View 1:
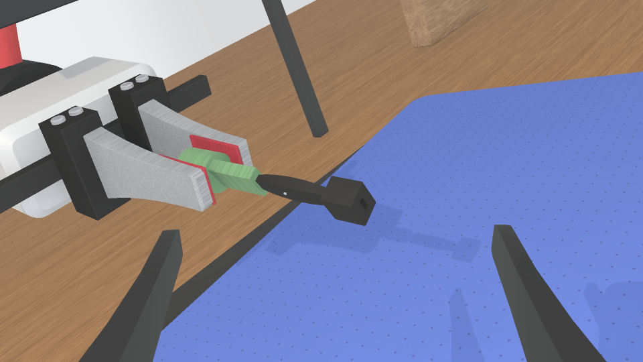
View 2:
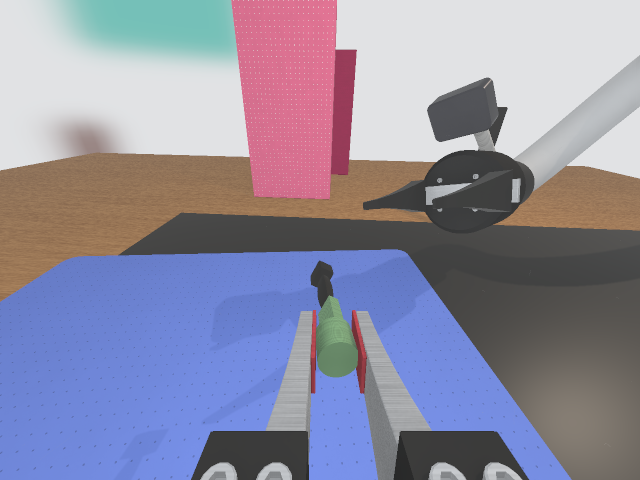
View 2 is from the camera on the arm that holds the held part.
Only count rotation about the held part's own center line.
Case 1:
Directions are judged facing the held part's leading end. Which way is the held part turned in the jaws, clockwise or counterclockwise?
counterclockwise
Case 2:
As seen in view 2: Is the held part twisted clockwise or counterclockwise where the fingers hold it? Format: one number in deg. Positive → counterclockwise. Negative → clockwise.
-28
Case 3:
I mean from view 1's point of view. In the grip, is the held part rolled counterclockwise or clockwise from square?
counterclockwise
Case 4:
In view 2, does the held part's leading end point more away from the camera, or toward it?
away
